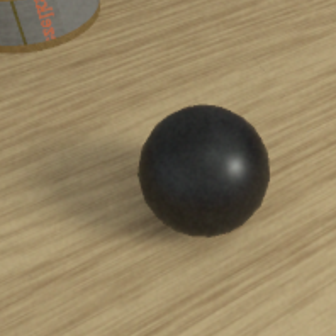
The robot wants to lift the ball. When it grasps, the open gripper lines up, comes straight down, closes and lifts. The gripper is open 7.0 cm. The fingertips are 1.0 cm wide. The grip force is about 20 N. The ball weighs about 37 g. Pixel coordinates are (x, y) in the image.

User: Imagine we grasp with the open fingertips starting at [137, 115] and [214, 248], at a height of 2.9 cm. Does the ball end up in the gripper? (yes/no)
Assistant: yes
